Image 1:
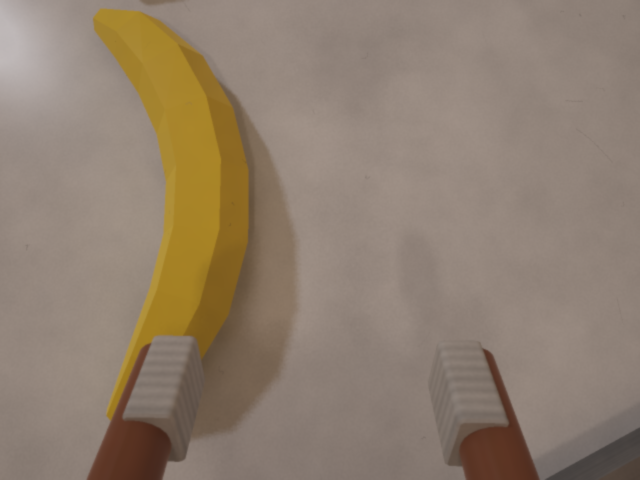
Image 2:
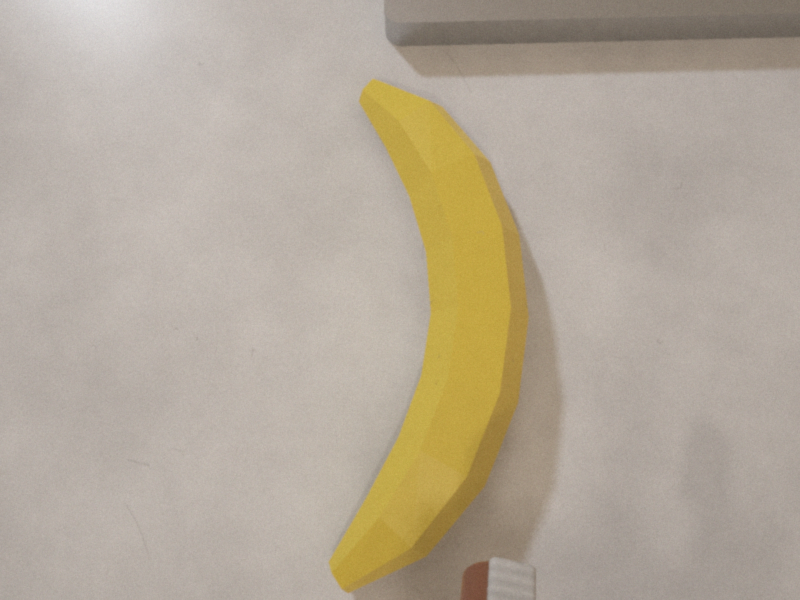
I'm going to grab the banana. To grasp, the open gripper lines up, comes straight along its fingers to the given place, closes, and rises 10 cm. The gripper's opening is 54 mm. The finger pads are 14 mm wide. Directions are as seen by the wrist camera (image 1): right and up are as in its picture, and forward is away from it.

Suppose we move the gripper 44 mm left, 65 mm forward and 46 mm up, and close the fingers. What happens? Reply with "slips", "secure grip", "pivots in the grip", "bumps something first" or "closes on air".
secure grip

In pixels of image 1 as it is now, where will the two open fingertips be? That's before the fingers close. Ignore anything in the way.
(129, 192) and (273, 194)

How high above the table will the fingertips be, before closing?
19 mm

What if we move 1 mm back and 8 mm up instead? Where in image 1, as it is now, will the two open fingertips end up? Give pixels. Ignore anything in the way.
(200, 327) and (433, 330)
